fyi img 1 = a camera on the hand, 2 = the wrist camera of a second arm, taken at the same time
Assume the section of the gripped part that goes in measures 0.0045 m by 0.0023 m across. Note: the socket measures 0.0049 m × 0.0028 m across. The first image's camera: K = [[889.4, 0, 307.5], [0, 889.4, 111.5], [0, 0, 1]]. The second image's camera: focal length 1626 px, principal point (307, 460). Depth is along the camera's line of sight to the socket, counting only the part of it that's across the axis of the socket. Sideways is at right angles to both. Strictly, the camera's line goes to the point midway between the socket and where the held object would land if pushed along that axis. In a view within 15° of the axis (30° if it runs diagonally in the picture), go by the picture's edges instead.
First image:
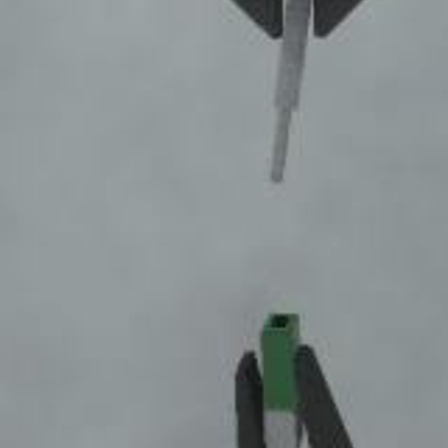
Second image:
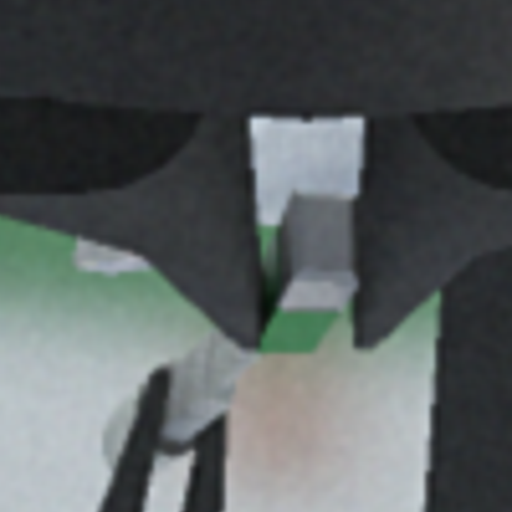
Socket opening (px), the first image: (280, 321)
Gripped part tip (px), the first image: (276, 179)
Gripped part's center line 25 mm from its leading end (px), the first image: (294, 35)
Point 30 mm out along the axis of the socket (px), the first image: (273, 152)
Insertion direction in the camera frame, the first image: [0.03, 0.98, 0.21]
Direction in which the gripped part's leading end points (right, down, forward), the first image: [-0.13, 0.96, 0.24]
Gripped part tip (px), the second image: (255, 338)
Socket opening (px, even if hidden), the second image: (283, 315)
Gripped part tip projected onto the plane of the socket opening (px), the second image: (288, 272)
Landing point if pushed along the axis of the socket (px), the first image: (281, 311)

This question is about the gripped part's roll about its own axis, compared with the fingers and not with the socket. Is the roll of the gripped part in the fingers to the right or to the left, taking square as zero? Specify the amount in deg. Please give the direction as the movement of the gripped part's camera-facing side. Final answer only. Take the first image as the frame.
0°

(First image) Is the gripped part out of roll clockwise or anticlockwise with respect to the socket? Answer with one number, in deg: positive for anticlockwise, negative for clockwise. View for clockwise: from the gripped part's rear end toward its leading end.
+9

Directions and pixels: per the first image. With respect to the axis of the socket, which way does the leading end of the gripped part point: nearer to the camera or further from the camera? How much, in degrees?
Further, 2°

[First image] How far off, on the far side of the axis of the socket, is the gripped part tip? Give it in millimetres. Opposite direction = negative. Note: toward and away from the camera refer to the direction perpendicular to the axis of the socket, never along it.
+4

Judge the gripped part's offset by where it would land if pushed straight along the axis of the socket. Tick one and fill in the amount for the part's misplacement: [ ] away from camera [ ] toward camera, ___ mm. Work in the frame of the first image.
Away from camera, 4 mm

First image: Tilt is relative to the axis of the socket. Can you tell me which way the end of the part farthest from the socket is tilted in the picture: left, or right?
Right

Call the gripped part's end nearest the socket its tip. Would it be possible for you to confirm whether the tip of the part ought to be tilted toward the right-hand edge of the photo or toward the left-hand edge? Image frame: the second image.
It ought to be tilted toward the left-hand edge.

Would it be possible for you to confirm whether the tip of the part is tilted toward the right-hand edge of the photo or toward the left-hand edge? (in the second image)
It is tilted toward the right-hand edge.
